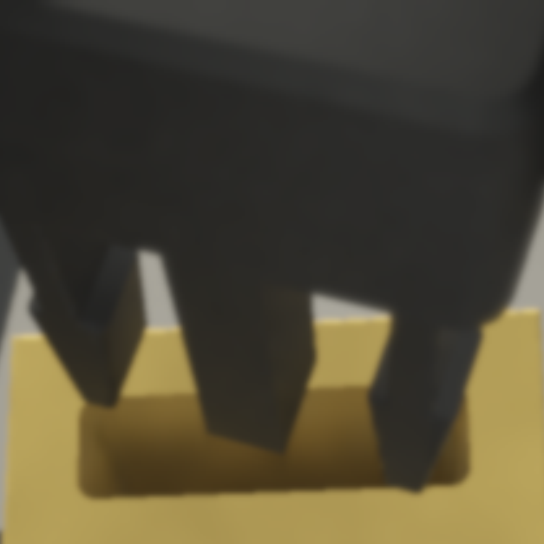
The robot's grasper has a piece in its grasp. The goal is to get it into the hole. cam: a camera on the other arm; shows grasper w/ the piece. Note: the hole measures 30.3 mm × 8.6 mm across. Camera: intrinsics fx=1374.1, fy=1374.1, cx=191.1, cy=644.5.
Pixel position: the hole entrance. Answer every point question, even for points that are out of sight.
[270, 440]
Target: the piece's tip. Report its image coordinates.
[263, 400]
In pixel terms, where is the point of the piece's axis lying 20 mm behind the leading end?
[238, 253]
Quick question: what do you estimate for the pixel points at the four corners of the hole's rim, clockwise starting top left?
[79, 398], [467, 380], [472, 485], [76, 500]
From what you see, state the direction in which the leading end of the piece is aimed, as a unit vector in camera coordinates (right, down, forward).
[0.12, 0.27, 0.96]
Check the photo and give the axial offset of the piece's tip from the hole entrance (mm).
5.8
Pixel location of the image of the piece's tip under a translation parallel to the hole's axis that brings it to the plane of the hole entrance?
[268, 431]
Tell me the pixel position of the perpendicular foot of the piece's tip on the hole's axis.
[264, 410]
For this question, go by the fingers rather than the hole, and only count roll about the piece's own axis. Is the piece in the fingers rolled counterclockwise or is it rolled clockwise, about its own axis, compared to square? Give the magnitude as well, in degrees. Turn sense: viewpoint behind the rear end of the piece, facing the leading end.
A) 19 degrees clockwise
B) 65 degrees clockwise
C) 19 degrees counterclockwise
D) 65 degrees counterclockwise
A
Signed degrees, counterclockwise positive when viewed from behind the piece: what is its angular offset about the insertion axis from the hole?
-19
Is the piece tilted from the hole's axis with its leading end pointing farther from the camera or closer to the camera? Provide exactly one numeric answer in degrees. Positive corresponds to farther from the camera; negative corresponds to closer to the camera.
-1
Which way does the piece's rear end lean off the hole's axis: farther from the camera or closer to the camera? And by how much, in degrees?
1 degree farther
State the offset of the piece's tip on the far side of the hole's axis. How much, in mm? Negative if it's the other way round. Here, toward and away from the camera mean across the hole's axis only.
0.8
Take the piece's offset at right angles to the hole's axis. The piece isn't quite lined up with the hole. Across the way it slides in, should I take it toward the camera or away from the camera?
toward
